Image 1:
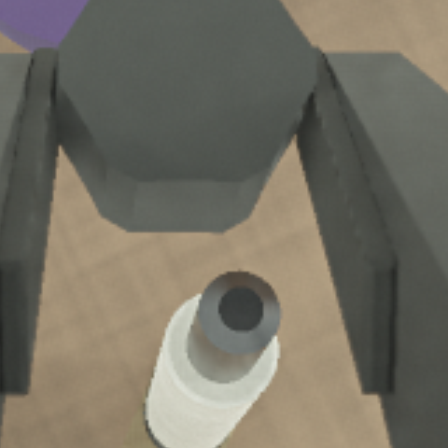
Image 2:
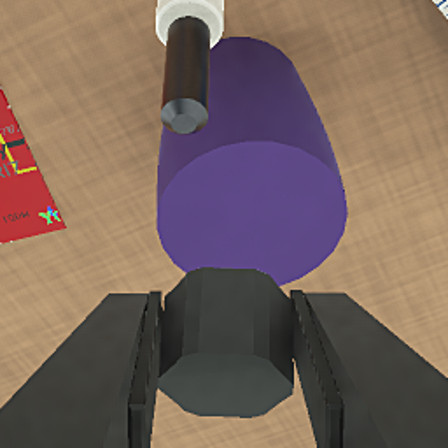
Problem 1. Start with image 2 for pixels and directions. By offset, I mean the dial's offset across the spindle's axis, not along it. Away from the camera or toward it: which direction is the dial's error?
Away from the camera.

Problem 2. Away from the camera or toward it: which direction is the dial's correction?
Toward the camera.

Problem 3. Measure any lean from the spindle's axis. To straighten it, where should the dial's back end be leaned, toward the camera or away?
It should be leaned toward the camera.

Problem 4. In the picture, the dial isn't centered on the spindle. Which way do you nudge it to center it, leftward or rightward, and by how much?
Leftward, 7 mm
